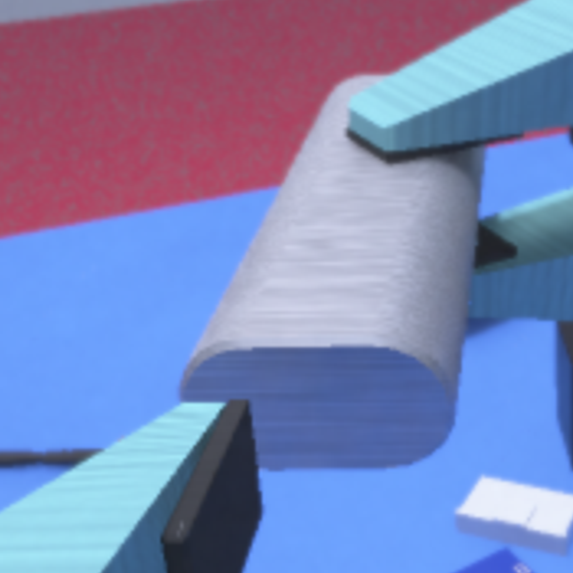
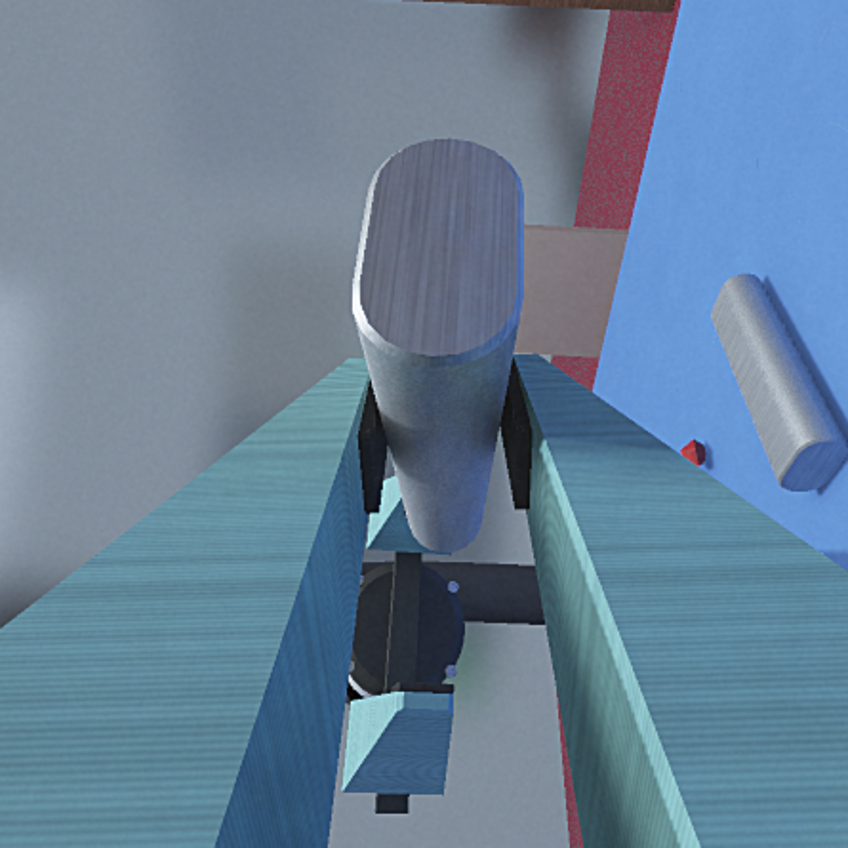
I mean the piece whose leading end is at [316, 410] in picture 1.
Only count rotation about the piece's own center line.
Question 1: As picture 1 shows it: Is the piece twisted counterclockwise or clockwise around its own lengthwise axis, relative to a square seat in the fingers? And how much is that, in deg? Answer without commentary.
Counterclockwise, 5°

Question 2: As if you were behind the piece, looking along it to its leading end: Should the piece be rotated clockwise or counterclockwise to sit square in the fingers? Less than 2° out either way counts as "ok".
Counterclockwise
